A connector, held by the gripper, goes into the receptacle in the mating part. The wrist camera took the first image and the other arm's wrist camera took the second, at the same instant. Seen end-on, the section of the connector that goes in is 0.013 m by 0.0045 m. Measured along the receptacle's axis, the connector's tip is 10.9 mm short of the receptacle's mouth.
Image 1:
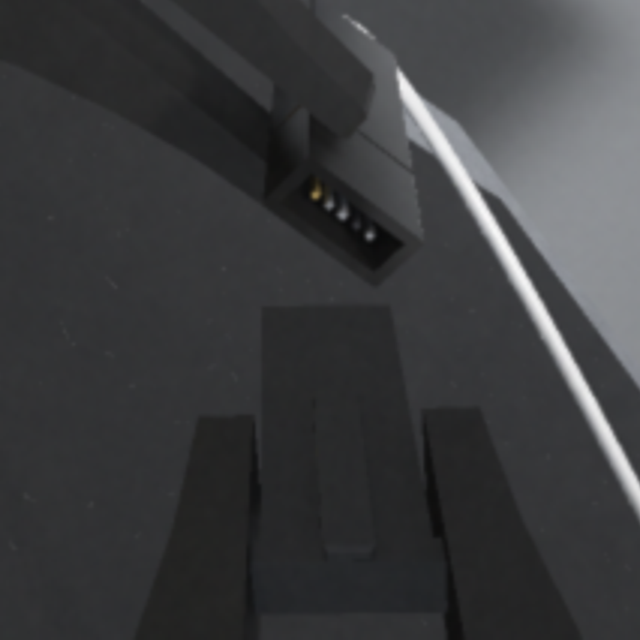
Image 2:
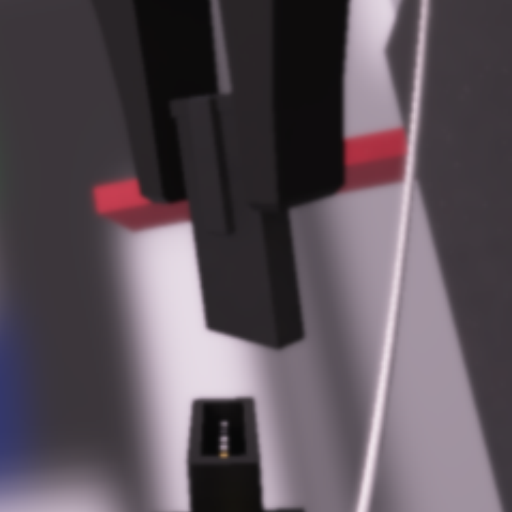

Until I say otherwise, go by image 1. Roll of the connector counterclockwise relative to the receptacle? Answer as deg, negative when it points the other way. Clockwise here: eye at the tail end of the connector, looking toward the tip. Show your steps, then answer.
Across its tip, its midline runs from [262, 322] to [389, 321]
Matched to the receptacle, that would run from [276, 287] to [373, 356]
So it's rolled about 41° counterclockwise
Final answer: 41

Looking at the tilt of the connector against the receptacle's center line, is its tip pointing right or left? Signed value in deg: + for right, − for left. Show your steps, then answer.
Tip at [325, 322]
20 mm back along its center line: [340, 482]
If it were straight, that would be at [327, 490]
The difference has a component of 13.3 px right
At about 12.02 px/mm, that's 13.3 / 12.02 = 1.1 mm
Its tail end leans asin(1.1 / 20) = 3° that way, so its tip points left
Final answer: -3

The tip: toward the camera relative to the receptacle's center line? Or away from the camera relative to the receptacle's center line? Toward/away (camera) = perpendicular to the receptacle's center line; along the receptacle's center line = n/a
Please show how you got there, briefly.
Image 1: tip at [325, 322], receptacle at [343, 223]
Image 2: tip at [253, 335], receptacle at [223, 427]
Let g be the gap along the axis, d the offset away from image 1's camera, and s the offset to the right in image 1
s ≈ -2.0 mm
In image 1 it looks 9.6 mm out along the axis: 0.59 g + 0.81 d + 0.01 s = 9.6
In image 2 it looks 10.3 mm out along the axis: 0.9 g + 0.28 d + 0.34 s = 10.3
Solving: g = 11.0 mm, d = 3.9 mm
Final answer: away

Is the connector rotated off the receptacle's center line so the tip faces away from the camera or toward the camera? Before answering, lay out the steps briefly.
If it were straight, the connector would be seen about 41° from end-on
It's seen about 38° from end-on
Its tail end leans 41 - 38 = 3° toward the camera, so its tip points away from the camera
Final answer: away
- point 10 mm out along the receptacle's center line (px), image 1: [345, 284]
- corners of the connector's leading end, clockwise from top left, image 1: [261, 304], [389, 302], [389, 339], [263, 341]
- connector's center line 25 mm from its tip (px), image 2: [226, 131]
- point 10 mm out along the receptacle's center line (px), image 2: [218, 347]
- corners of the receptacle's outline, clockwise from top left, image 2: [203, 402], [243, 401], [246, 455], [199, 456]
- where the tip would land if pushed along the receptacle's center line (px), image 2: [258, 421]
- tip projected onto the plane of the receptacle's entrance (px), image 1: [325, 253]

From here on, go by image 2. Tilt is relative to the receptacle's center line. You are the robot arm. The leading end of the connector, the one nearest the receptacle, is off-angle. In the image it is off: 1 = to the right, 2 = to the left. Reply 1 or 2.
1

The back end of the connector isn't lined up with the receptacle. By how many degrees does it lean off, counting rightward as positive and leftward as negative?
-4°
